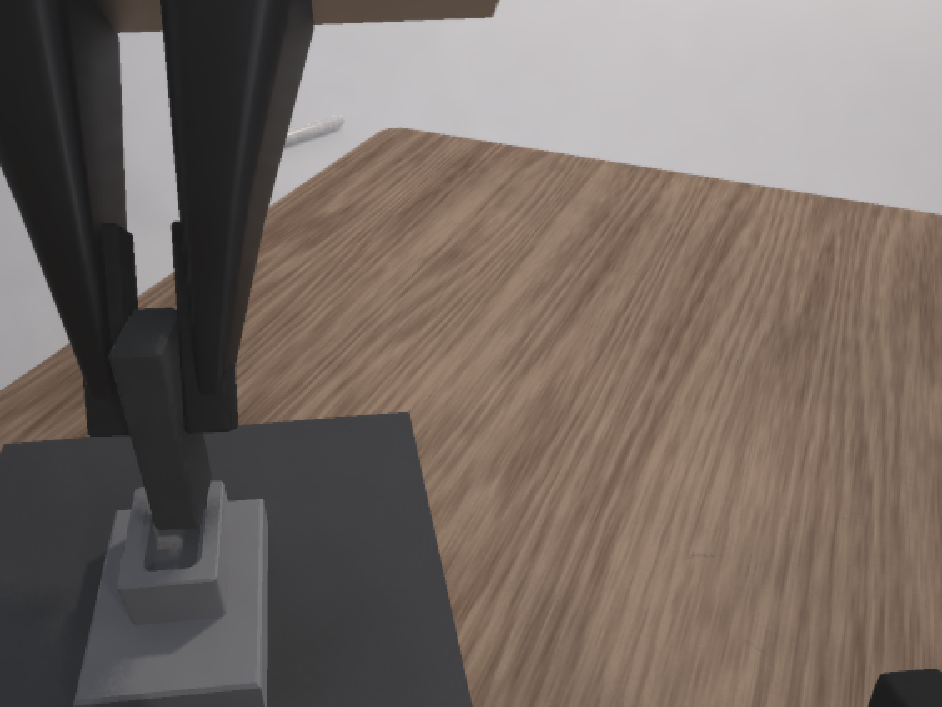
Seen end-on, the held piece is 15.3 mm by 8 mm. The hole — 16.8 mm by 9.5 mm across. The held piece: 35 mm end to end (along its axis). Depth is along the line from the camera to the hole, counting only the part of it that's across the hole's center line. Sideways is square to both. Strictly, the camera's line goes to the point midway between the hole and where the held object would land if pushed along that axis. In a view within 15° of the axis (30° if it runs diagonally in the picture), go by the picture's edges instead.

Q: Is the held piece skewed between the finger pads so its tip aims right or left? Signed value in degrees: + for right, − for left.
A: 0

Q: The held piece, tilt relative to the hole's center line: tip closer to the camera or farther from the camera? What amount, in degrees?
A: Closer, 6°

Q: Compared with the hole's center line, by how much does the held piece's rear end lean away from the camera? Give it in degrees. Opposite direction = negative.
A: 6

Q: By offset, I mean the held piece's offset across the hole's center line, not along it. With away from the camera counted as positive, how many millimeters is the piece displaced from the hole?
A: 0.6 mm

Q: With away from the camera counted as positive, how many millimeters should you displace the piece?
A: -0.6 mm

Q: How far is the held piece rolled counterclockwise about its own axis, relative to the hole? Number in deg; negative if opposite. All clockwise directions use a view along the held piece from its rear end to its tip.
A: -3

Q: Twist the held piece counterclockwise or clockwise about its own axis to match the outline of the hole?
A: Counterclockwise

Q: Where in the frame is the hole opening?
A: (173, 529)

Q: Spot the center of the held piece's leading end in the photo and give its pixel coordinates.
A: (185, 504)

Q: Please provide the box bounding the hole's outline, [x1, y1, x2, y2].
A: [141, 495, 202, 568]

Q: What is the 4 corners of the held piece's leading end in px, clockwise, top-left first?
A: (175, 481), (208, 480), (196, 528), (161, 530)

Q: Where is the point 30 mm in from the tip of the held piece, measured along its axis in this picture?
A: (151, 358)

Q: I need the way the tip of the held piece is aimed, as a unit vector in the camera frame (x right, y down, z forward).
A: [0.04, 0.80, 0.59]

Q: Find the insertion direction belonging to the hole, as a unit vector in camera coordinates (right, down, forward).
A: [0.03, 0.73, 0.68]

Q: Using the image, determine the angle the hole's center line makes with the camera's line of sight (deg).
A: 44°

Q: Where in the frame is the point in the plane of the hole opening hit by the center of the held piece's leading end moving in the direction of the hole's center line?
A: (190, 521)

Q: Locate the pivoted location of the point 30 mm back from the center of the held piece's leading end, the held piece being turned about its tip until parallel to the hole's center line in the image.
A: (147, 370)

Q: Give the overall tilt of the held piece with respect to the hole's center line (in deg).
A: 6°

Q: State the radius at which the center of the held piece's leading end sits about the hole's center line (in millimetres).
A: 3.5 mm
